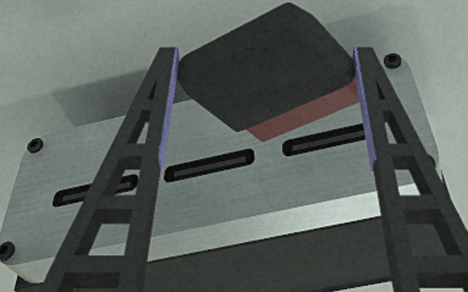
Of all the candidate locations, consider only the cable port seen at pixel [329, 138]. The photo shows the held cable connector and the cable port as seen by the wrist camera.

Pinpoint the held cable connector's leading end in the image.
(309, 112)
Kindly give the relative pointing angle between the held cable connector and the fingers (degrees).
87°
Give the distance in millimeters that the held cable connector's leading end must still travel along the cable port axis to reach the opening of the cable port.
42.3 mm
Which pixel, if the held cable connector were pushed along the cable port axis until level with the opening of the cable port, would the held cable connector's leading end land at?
(339, 191)
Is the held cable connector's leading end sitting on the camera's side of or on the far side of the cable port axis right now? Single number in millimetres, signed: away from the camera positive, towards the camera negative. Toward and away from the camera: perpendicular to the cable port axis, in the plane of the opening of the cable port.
-20.3
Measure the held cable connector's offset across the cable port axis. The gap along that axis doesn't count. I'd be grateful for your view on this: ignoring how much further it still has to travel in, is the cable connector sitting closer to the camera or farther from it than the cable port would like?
closer
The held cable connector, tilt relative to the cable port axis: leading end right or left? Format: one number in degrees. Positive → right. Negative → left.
19
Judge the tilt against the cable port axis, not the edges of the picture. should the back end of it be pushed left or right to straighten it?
right
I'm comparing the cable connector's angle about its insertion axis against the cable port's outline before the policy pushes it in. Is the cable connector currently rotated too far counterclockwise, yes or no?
No.
